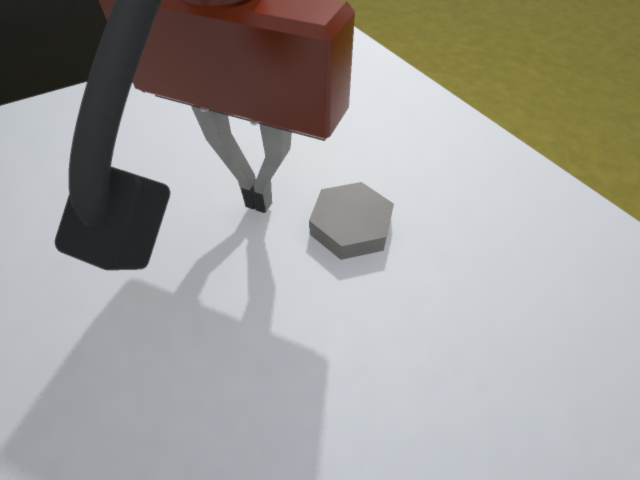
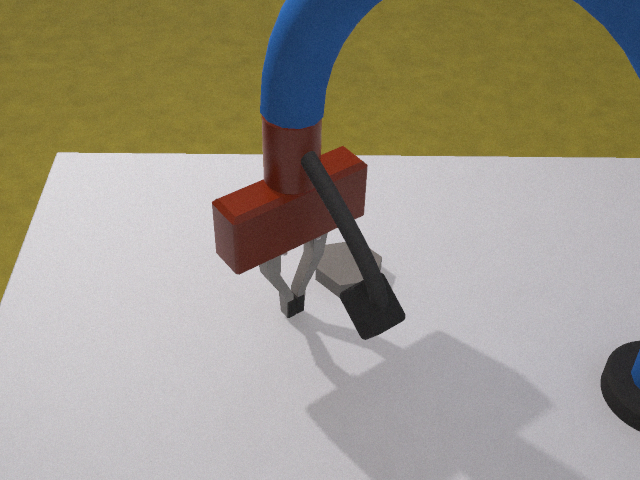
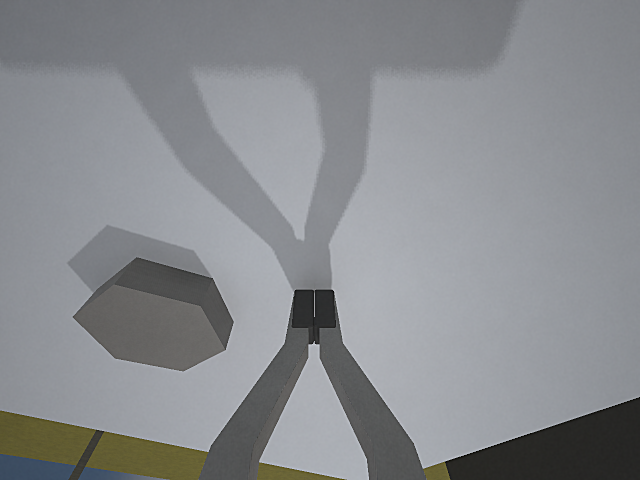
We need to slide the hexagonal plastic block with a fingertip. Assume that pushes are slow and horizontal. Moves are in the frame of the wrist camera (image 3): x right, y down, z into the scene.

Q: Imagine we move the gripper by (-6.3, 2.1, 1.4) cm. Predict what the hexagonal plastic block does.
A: It slides, and turns clockwise by about 30° (seen from above).

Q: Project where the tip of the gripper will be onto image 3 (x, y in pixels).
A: (195, 332)

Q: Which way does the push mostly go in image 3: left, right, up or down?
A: left

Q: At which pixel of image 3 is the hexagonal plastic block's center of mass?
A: (162, 319)
